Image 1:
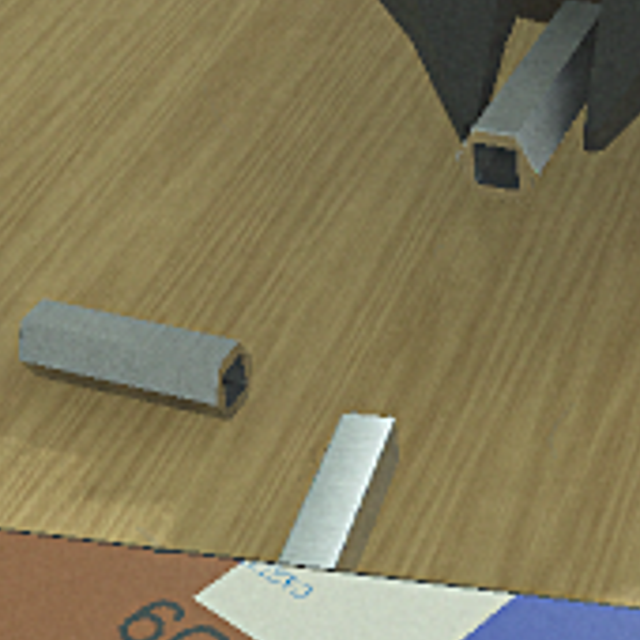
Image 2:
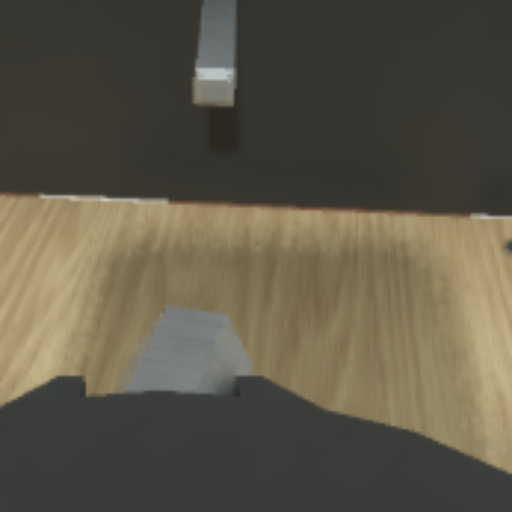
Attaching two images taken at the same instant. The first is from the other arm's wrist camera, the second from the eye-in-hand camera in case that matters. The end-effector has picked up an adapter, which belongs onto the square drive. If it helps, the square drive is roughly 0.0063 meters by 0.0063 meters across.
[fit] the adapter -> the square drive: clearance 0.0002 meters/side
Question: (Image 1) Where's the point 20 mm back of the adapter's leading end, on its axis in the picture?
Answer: (547, 93)
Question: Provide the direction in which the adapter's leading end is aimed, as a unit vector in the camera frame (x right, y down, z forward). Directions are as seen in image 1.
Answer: [-0.39, 0.72, -0.57]
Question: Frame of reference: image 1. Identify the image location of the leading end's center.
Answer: (496, 166)
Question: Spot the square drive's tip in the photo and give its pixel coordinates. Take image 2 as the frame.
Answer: (214, 90)
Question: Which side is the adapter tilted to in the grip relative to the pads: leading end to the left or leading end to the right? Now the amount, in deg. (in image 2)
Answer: 14.0 deg right
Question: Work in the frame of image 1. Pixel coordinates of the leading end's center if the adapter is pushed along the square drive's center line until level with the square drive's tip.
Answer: (378, 458)
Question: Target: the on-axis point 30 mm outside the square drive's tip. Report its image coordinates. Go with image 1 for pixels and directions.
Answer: (435, 281)
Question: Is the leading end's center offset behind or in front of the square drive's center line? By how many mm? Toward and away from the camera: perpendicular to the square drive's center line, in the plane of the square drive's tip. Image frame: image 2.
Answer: 4.0 mm behind
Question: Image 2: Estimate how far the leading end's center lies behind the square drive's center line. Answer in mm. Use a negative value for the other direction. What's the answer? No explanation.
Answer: +4.0
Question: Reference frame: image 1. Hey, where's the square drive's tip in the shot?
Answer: (373, 430)
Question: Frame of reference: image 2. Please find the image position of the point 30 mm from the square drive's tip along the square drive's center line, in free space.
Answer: (208, 176)
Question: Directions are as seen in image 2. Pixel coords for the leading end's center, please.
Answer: (195, 353)
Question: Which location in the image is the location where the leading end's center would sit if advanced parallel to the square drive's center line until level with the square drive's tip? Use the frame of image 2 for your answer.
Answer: (212, 114)
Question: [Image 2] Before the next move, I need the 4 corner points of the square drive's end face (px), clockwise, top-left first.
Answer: (198, 74), (231, 75), (230, 106), (197, 105)
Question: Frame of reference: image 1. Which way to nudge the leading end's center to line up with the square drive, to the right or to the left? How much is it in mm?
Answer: 1.7 mm left
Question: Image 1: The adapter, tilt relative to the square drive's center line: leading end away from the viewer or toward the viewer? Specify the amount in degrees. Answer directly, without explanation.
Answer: 6.5 deg away
